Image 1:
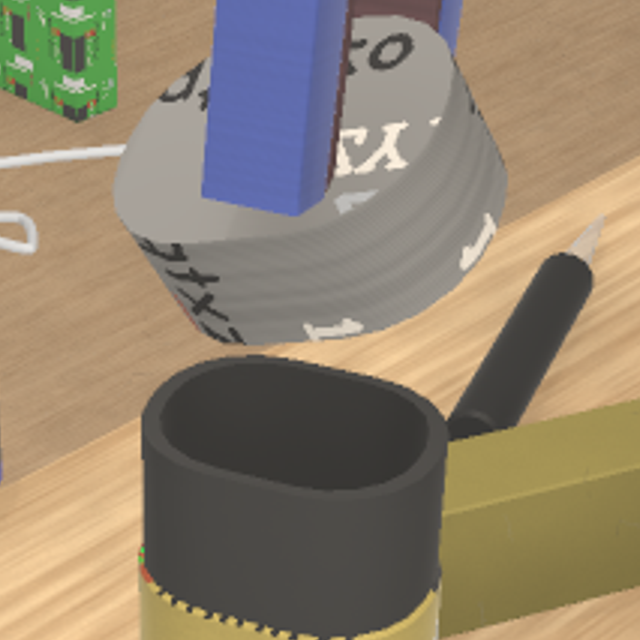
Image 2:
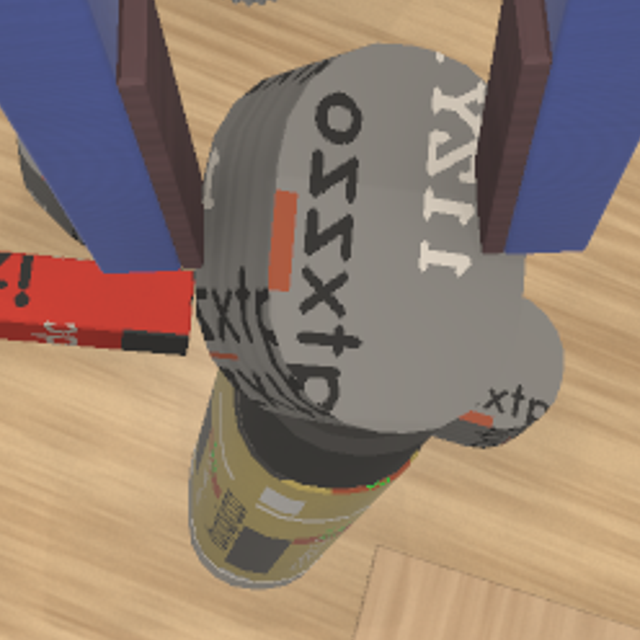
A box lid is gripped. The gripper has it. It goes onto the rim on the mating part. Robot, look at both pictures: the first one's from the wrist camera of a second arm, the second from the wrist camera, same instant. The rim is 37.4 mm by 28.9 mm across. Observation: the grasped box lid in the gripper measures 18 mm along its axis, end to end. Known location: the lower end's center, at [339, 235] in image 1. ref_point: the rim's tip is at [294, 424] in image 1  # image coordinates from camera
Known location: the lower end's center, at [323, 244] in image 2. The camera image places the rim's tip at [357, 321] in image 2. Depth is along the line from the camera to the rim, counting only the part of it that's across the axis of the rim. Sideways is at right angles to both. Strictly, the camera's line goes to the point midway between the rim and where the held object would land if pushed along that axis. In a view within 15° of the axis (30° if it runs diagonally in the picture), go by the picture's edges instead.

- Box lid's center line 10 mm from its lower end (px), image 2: [368, 240]
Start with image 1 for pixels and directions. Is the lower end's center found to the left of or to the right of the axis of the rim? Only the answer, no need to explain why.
Right
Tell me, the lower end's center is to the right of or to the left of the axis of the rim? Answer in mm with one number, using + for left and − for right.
-5
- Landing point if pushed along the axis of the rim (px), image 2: [296, 308]
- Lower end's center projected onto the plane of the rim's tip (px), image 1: [332, 393]
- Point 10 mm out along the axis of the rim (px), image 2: [372, 295]
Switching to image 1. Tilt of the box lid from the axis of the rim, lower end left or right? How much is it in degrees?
25.8° right
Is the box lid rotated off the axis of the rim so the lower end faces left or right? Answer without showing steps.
Right
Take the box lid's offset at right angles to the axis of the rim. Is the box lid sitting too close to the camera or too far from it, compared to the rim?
Too far
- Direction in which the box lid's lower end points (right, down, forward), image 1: [0.44, 0.55, 0.71]
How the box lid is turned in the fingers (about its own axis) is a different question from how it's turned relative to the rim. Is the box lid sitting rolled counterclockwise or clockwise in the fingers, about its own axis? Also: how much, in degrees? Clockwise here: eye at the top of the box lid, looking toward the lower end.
8.9° clockwise
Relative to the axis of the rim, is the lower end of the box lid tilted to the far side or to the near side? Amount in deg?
15.3° to the far side
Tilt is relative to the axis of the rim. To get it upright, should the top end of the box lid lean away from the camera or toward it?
away
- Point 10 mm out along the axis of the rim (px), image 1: [296, 352]
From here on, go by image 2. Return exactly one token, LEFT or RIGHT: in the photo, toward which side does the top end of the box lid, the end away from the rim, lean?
RIGHT
